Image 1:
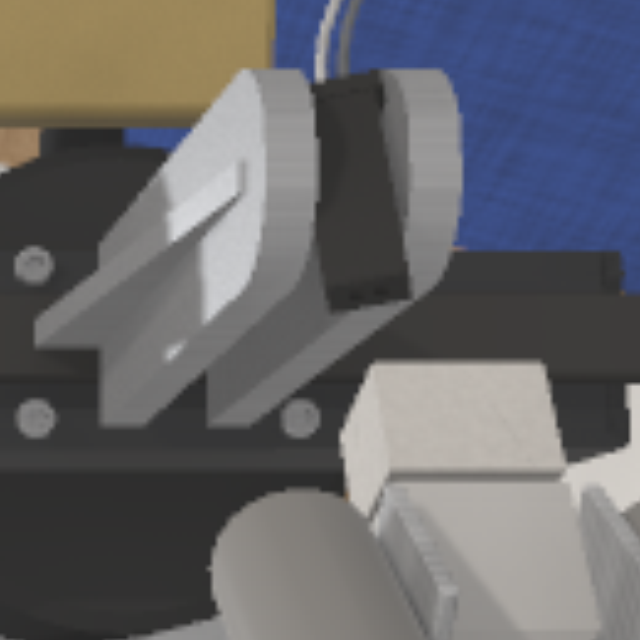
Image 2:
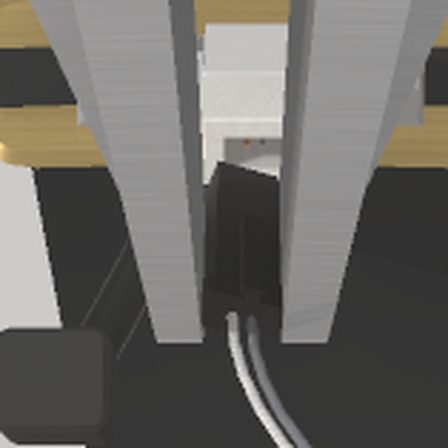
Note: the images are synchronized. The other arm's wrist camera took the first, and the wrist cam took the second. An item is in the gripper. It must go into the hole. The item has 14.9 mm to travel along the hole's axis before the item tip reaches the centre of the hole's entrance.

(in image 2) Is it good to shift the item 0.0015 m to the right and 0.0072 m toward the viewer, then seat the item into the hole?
Not yet. That move goes the wrong way. Roll the item 19.2 deg anticlockwise, as seen from its back end. Move the item 0.0015 m to the right and 0.0072 m away from the viewer. Then push it straight in.
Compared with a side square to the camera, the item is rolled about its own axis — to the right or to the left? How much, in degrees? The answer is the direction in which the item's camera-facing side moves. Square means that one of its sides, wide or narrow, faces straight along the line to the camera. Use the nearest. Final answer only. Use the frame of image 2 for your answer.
right, 19.2 deg
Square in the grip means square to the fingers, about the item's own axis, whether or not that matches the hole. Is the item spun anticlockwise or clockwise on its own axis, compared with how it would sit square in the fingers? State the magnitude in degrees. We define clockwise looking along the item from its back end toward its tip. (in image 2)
clockwise, 19.2 deg
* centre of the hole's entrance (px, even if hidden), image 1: (437, 396)
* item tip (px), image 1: (368, 293)
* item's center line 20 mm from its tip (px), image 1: (336, 111)
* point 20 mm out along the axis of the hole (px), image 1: (399, 192)
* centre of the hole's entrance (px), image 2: (254, 153)
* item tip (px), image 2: (241, 182)
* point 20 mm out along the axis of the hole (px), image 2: (255, 260)
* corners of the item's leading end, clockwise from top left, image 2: (218, 158), (278, 175), (264, 204), (205, 189)
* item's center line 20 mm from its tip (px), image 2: (241, 305)
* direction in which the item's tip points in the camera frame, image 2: [0.00, -0.81, 0.59]
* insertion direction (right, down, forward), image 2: [0.00, -0.81, 0.58]
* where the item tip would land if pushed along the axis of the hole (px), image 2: (241, 106)
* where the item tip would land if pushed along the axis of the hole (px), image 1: (394, 444)
